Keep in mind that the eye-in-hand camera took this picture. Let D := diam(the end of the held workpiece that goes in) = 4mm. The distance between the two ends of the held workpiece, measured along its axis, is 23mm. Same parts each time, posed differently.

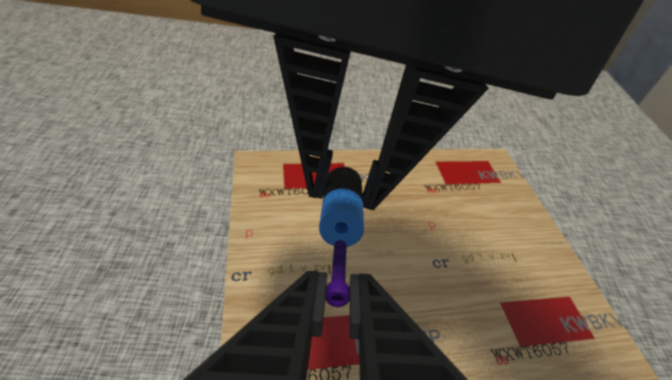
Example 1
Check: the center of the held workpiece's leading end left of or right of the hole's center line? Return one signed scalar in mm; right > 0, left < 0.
0

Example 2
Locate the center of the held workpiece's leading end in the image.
(340, 244)

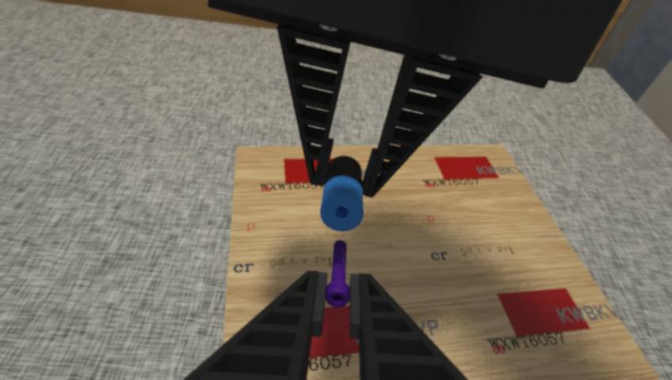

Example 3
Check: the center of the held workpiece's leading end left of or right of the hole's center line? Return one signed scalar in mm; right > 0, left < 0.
0

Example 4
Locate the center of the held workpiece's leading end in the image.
(340, 244)

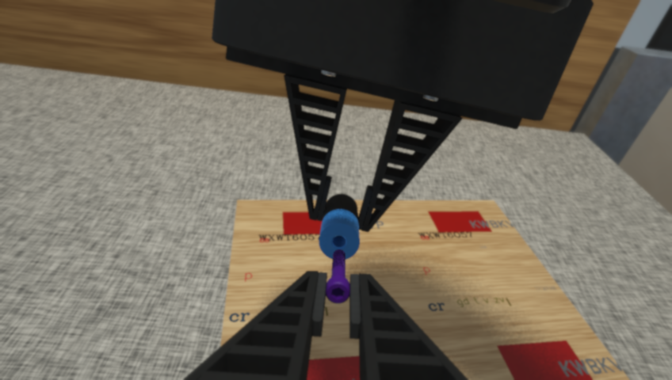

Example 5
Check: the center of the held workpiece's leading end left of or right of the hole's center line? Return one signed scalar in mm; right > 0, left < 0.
0

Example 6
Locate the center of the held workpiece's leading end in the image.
(339, 254)

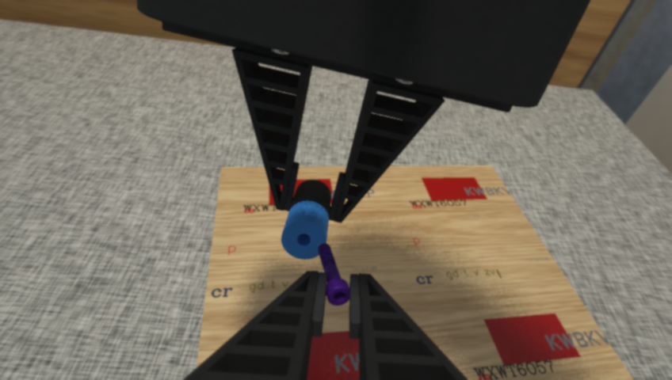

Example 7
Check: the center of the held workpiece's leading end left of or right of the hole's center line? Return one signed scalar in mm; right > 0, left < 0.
7

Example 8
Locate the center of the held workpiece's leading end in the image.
(324, 248)

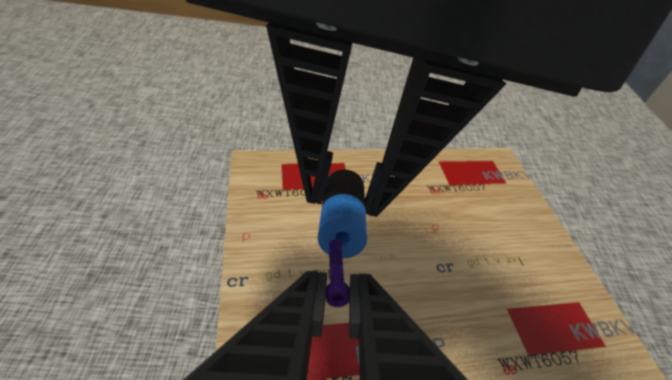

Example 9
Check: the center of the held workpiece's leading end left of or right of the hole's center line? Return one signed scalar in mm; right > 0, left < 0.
-2

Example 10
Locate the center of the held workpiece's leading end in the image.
(335, 244)

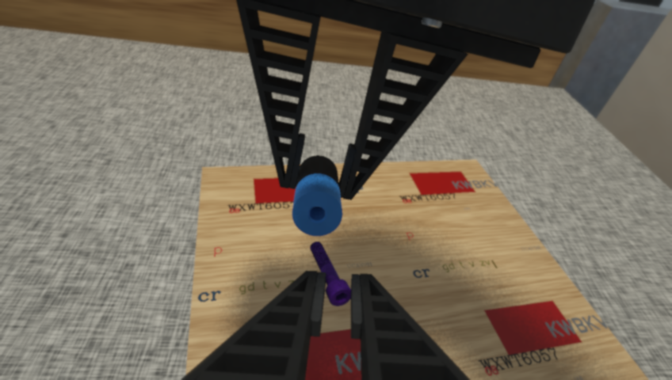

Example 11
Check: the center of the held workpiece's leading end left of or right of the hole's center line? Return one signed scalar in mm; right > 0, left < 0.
0

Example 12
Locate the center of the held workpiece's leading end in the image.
(315, 246)

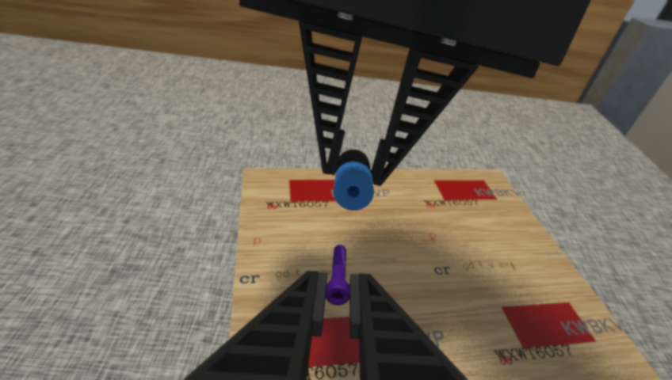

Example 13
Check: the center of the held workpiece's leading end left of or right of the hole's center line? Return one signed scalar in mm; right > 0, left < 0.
-4

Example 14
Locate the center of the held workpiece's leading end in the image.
(339, 249)

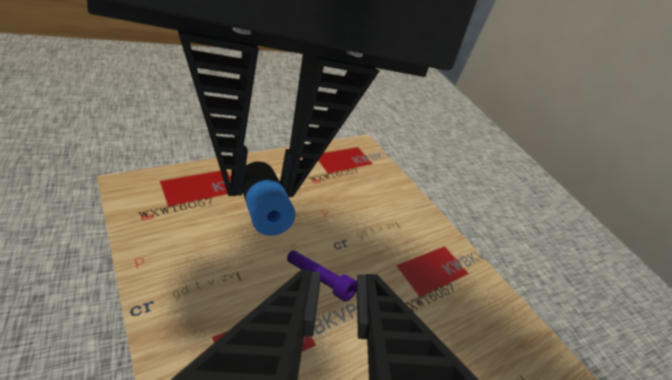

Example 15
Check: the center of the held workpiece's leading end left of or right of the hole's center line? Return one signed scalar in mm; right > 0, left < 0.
0

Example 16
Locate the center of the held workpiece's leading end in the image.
(291, 255)
